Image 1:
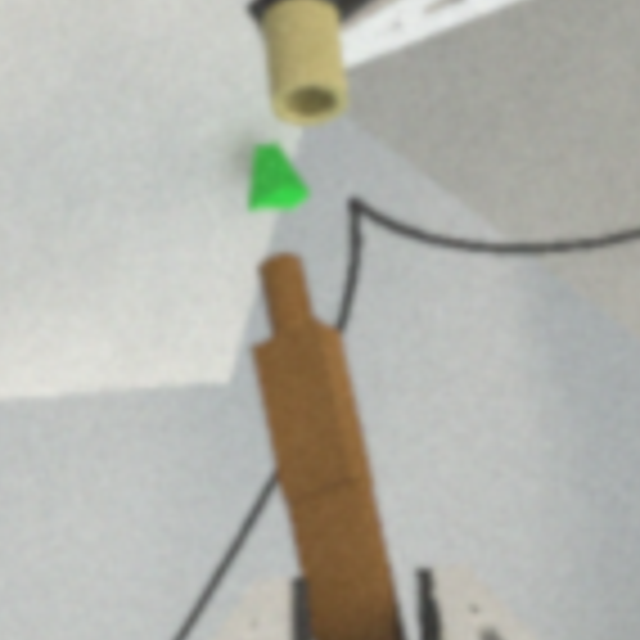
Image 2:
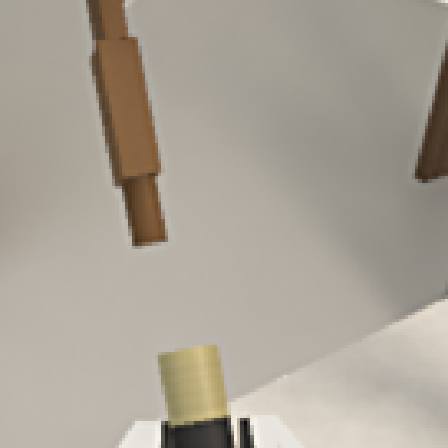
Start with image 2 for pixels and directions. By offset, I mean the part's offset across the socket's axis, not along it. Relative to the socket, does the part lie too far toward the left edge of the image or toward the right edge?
It lies too far toward the left edge.

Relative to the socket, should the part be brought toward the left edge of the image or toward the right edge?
It should be brought toward the right edge.

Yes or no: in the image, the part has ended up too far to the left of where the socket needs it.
Yes

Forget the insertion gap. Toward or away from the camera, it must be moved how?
Toward the camera

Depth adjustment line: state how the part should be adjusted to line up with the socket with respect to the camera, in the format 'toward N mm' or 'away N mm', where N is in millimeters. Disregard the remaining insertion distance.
toward 7.0 mm

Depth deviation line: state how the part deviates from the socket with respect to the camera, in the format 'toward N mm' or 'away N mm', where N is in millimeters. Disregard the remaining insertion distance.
away 7.0 mm

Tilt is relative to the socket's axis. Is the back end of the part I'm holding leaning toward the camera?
Yes.
